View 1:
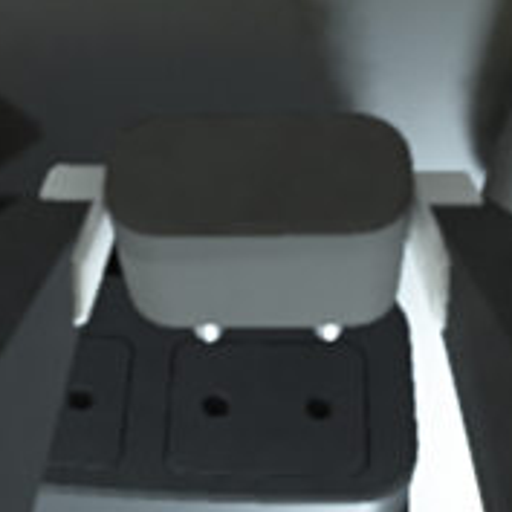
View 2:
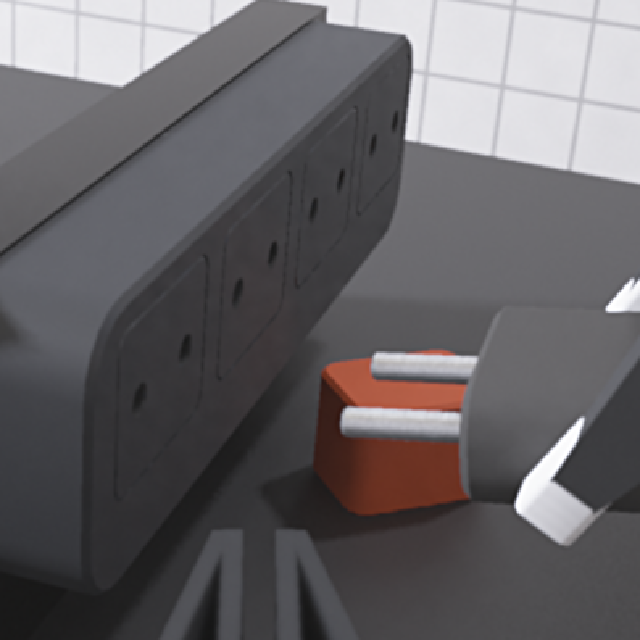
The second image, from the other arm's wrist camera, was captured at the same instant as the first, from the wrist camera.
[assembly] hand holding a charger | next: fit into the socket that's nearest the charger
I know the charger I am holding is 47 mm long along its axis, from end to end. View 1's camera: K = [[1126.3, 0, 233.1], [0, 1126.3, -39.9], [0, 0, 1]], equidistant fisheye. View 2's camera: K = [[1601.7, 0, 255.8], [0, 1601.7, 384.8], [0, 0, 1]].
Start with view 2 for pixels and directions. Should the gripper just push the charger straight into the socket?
Not yet. Swing the charger's back end 9° toward the bottom of the picture and 2° away from the viewer, pivoting on its leading end. Move the charger 3.7 mm toward the bottom of the picture and 1.4 mm away from the viewer. Then push it straight in.
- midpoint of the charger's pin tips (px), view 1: [268, 328]
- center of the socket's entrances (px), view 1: [268, 406]
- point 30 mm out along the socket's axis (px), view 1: [271, 314]
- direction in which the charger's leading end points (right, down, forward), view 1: [0.05, 0.69, 0.72]
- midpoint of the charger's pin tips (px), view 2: [359, 393]
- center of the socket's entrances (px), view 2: [163, 374]
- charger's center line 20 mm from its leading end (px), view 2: [490, 400]
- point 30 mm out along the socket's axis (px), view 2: [344, 415]
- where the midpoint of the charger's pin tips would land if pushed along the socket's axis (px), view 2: [165, 351]
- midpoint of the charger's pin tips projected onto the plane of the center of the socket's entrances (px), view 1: [264, 424]
